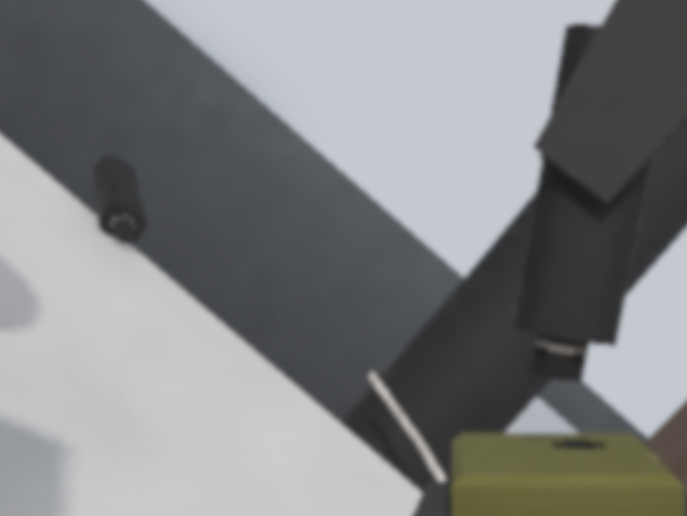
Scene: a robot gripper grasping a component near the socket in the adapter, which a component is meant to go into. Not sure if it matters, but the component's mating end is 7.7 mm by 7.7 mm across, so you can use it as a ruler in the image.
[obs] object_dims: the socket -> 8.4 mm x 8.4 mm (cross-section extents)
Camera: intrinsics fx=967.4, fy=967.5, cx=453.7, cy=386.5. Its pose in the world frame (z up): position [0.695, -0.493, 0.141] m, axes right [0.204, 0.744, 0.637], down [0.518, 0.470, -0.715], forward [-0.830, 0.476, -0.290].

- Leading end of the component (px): (556, 376)
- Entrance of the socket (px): (578, 444)
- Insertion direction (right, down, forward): [0.00, 0.99, 0.14]
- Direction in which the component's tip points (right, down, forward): [-0.16, 0.97, 0.17]
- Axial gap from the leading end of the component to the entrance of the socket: 12.1 mm
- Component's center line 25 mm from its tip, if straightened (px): (559, 205)
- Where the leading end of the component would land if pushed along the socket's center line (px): (555, 455)
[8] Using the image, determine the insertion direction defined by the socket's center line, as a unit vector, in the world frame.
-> [0.39, 0.53, -0.75]
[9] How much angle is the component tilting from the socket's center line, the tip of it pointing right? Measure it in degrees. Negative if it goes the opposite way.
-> -10
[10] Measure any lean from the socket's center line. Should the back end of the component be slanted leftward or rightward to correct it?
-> It should be slanted leftward.
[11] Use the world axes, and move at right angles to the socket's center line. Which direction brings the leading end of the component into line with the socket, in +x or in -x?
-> -x
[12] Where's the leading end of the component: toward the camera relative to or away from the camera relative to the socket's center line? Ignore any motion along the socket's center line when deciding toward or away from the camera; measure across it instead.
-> Toward
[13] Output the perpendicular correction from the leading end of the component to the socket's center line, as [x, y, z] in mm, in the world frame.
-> [-6.8, 6.9, 1.3]
